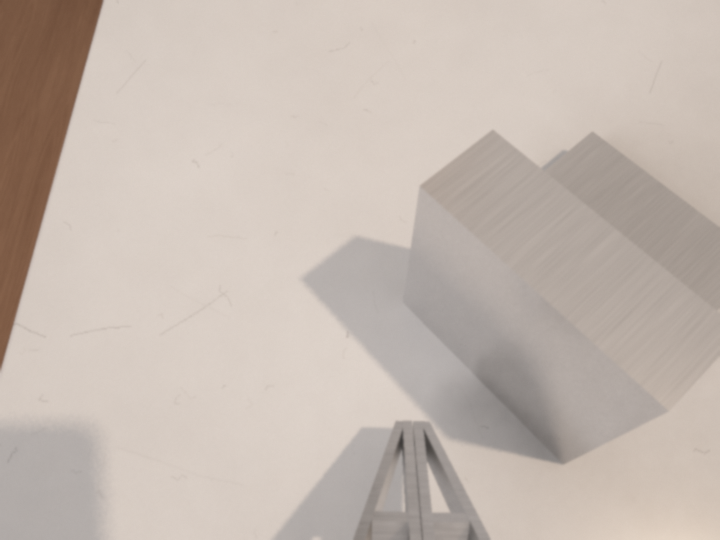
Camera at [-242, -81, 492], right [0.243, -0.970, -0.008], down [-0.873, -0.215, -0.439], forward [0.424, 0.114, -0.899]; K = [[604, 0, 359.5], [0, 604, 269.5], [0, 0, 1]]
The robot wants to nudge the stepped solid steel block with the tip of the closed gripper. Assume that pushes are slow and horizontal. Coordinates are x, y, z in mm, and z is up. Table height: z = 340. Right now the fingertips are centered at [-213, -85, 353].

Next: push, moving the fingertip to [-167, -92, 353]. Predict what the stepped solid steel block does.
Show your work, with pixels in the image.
The push goes from [411, 431] to [478, 261].
In the image, it goes mostly up.
The center of mass is at [559, 292]. Projected to the push's height, it's at [551, 304].
The push's line passes left of the center of mass.
Pushing up, left of the center of mass, turns it clockwise.
Answer: It slides, and turns clockwise by about 25° (seen from above).
